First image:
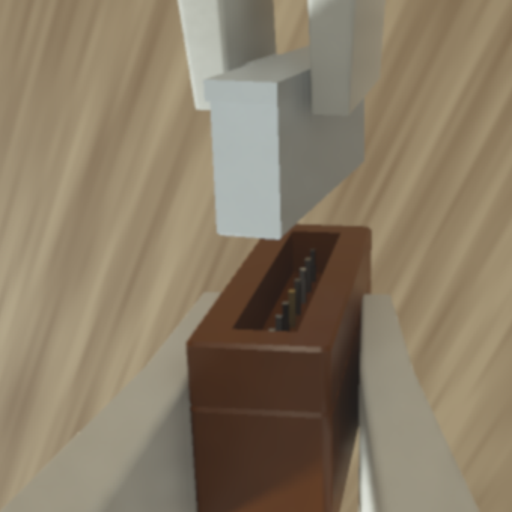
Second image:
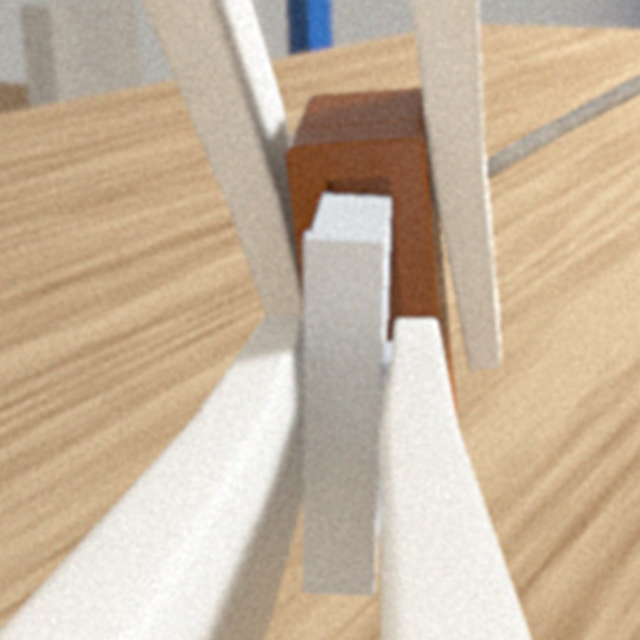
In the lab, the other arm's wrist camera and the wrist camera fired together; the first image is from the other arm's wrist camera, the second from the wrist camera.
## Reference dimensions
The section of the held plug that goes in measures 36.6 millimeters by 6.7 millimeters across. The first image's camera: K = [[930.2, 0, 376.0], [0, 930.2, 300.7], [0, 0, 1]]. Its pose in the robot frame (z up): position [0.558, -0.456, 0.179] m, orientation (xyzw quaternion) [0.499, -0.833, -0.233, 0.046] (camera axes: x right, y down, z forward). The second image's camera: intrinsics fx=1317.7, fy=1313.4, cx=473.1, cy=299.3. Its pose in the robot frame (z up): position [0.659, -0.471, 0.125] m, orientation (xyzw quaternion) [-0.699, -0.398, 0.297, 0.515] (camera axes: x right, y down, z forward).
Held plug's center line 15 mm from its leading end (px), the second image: (341, 425)
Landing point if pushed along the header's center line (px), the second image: (361, 319)

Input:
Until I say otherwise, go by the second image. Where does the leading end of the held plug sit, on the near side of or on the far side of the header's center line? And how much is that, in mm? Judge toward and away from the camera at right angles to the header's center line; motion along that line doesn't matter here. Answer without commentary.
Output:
Near side, 1.3 mm

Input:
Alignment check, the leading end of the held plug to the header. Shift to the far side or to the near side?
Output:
Far side
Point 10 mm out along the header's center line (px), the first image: (292, 194)
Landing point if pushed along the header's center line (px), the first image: (302, 278)

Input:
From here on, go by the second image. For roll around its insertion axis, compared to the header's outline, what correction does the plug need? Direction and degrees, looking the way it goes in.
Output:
Counterclockwise 7°

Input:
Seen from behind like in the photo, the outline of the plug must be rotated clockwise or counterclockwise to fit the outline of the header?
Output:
counterclockwise

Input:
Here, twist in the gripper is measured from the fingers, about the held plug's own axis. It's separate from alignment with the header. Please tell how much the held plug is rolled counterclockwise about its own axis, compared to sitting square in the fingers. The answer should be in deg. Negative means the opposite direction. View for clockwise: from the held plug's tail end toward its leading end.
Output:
-2
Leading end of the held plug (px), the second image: (353, 359)
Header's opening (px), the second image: (374, 332)
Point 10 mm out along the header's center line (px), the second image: (368, 370)
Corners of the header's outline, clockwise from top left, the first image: (292, 230), (341, 232), (297, 332), (231, 329)
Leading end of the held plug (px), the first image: (301, 194)
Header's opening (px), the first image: (294, 273)

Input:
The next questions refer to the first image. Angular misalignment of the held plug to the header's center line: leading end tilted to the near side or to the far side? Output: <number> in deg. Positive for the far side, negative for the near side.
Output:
0
